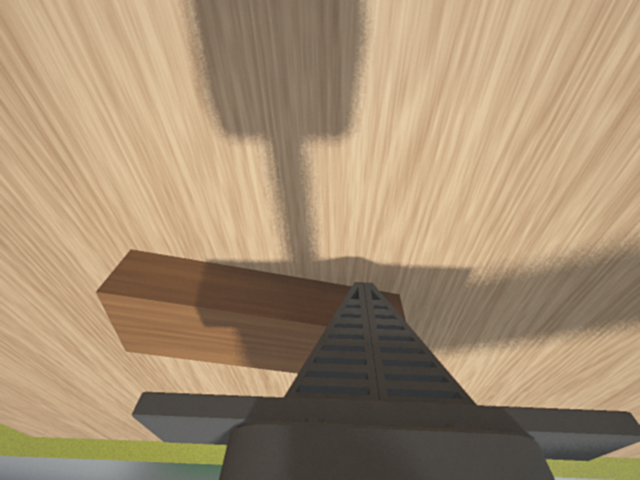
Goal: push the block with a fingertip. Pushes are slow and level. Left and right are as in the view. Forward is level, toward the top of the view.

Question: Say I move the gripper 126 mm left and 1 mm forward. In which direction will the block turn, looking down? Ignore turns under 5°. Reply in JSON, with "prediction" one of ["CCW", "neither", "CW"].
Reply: {"prediction": "neither"}
